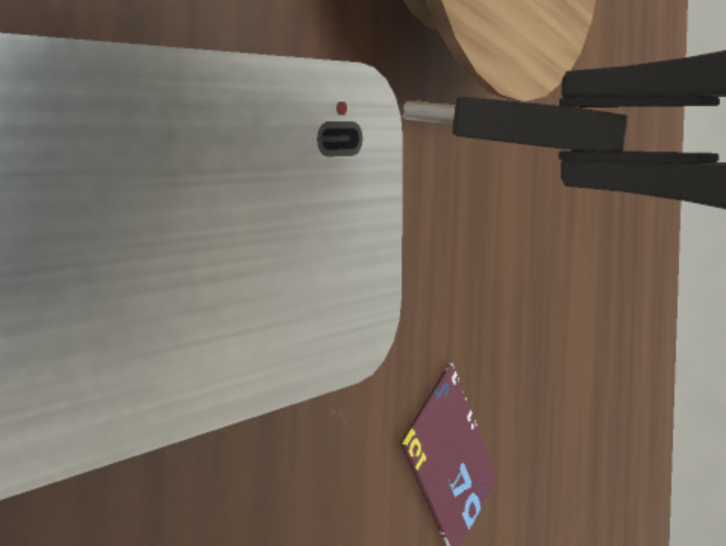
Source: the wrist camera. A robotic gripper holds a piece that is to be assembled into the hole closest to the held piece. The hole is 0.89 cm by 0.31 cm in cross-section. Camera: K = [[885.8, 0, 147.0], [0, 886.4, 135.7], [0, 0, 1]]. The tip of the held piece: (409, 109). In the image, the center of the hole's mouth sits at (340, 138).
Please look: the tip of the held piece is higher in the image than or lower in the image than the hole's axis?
higher

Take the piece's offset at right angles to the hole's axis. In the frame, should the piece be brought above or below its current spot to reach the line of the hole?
Below

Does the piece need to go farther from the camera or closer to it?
Closer to the camera, by 1.8 mm.

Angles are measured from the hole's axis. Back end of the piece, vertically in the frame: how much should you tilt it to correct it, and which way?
7°, up

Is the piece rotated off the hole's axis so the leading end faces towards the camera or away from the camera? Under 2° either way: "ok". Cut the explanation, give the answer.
towards

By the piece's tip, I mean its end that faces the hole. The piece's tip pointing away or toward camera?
toward

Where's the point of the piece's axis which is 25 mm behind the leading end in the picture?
(617, 132)

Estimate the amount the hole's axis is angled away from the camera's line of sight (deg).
54°

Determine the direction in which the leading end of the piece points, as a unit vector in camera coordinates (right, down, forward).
[-0.87, -0.12, 0.48]

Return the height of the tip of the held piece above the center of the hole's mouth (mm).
10.0 mm

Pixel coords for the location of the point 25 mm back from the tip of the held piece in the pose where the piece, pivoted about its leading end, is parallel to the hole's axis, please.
(604, 107)

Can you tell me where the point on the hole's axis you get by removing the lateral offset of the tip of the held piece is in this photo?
(402, 139)

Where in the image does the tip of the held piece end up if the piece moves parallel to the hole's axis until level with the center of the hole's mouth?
(348, 110)
